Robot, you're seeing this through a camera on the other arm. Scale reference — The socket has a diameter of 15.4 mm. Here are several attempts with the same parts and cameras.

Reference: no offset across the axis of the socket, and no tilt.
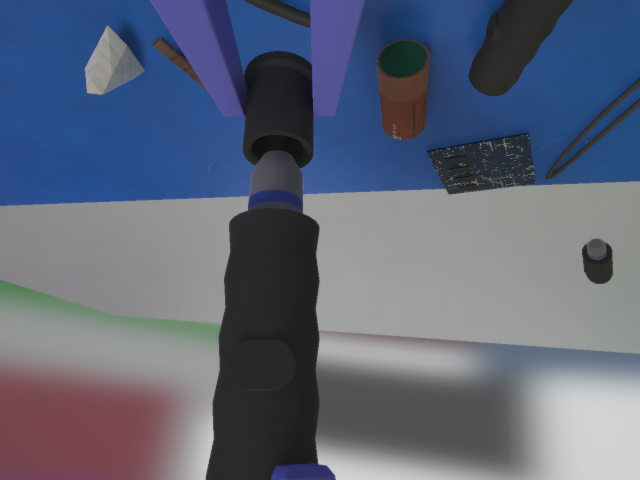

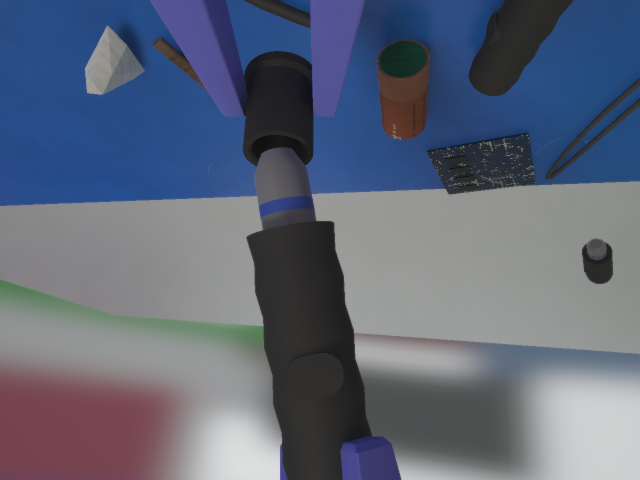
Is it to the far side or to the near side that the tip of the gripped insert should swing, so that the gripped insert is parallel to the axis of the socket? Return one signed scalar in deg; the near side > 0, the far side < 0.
-16
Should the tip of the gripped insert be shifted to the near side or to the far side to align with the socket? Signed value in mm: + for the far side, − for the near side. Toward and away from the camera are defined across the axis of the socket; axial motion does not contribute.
4.7
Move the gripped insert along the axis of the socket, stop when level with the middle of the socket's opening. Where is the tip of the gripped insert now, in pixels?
(277, 143)
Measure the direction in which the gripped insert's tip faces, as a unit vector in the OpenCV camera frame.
[-0.18, -0.98, 0.10]

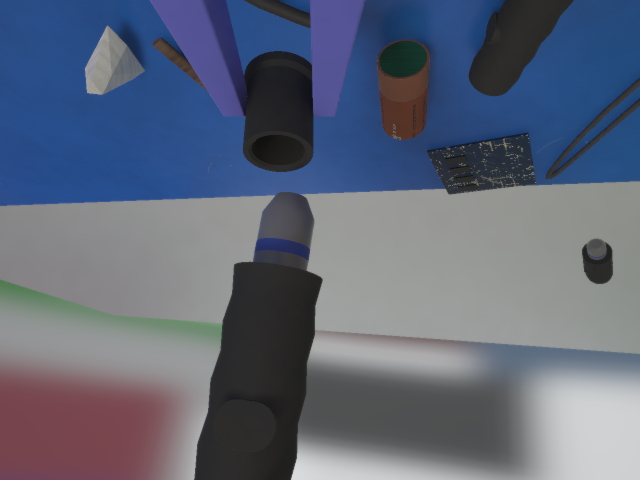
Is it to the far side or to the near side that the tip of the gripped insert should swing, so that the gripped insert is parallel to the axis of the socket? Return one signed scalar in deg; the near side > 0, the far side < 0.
-8
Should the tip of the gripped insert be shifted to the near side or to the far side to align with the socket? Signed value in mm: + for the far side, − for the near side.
-2.4
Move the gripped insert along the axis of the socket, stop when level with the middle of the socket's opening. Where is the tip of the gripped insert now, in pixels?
(293, 158)
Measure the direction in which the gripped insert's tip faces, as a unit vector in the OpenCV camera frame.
[0.14, -0.95, 0.27]

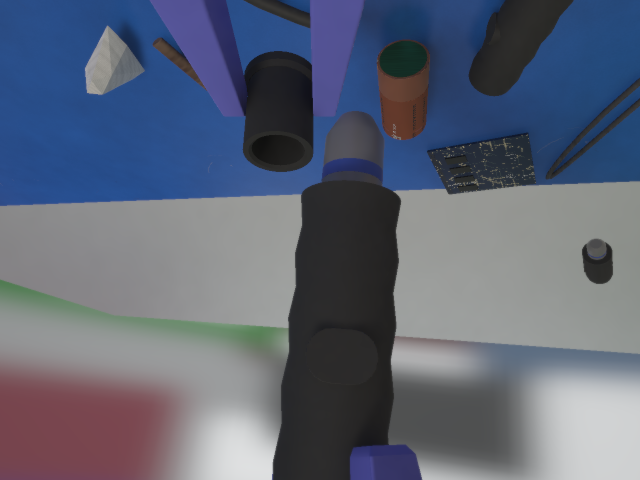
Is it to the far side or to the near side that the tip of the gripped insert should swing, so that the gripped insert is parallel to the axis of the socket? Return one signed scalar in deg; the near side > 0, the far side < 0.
-7
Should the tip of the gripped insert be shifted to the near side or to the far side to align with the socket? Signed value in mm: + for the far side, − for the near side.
15.6
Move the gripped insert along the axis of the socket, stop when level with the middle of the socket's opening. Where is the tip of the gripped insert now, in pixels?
(356, 118)
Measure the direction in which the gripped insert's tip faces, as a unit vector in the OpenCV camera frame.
[0.09, -0.96, 0.28]

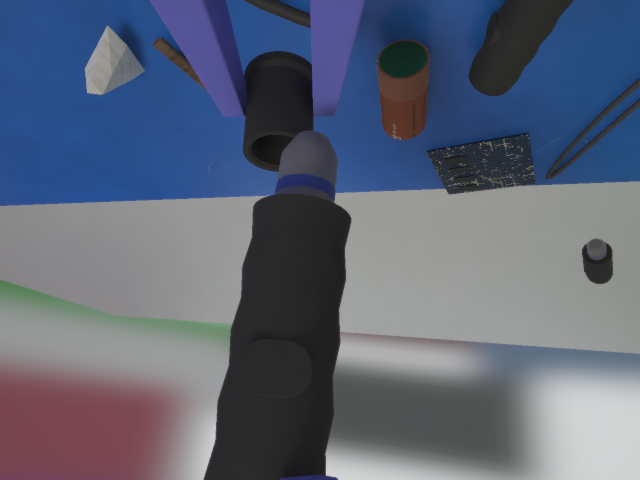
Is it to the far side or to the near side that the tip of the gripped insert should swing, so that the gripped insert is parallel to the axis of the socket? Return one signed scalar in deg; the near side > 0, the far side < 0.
-3
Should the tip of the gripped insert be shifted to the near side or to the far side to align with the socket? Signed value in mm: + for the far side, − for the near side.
11.8
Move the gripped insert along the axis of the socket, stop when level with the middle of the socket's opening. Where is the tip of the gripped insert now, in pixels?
(312, 128)
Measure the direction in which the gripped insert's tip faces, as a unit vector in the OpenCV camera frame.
[0.11, -0.93, 0.36]

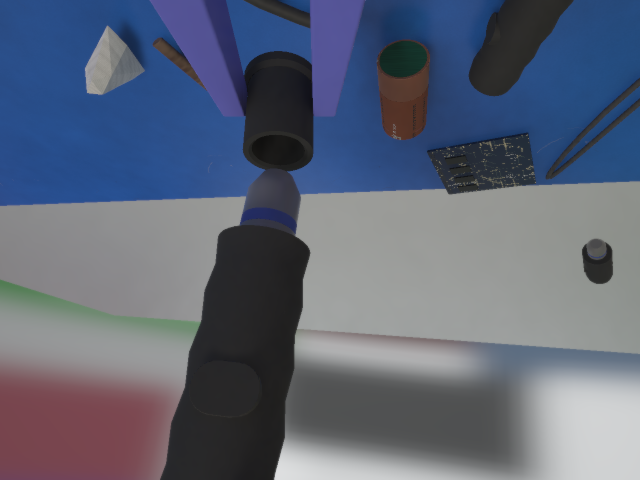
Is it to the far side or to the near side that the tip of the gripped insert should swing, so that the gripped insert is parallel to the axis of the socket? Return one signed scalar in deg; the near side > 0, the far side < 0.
3
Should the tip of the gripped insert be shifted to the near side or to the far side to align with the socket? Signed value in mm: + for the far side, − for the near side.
-0.1
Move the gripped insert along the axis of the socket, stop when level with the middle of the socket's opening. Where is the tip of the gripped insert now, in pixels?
(278, 153)
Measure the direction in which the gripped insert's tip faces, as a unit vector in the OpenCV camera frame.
[0.11, -0.89, 0.45]

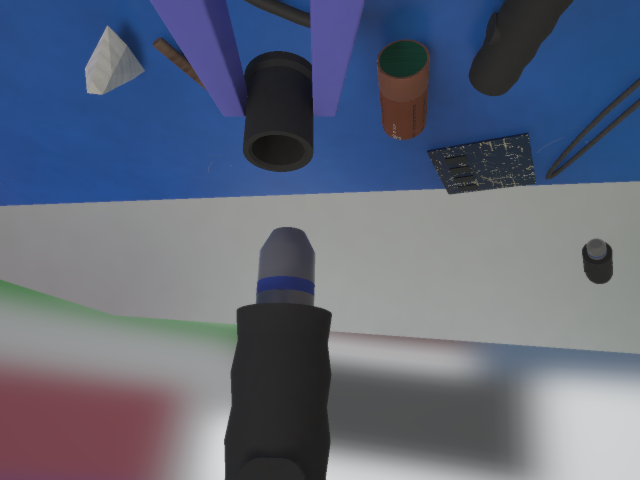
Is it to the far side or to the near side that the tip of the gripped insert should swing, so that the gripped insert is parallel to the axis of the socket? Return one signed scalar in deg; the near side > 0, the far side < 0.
-2
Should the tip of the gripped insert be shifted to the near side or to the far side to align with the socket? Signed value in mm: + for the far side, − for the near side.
-2.0
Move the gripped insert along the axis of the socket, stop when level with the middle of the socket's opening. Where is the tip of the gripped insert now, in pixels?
(291, 157)
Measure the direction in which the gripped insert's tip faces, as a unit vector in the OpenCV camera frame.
[0.02, -0.93, 0.37]

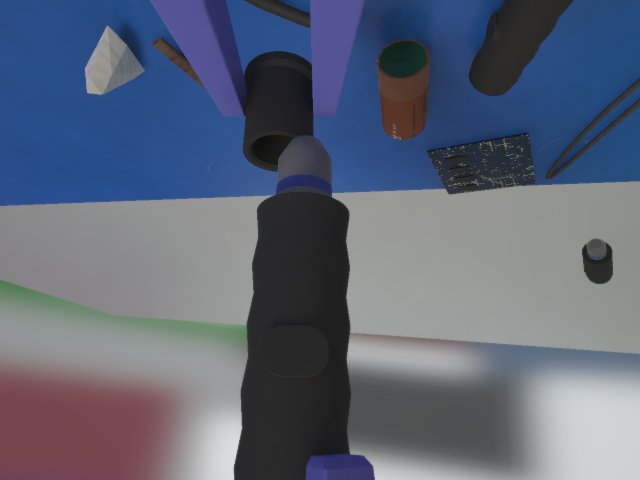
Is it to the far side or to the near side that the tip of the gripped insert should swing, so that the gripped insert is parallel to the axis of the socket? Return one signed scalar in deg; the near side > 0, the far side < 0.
0
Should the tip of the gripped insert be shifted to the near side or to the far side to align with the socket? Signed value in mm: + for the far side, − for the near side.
4.7
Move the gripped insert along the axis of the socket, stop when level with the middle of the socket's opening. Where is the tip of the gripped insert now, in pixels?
(306, 144)
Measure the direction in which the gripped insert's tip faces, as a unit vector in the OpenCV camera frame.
[0.02, -0.92, 0.40]
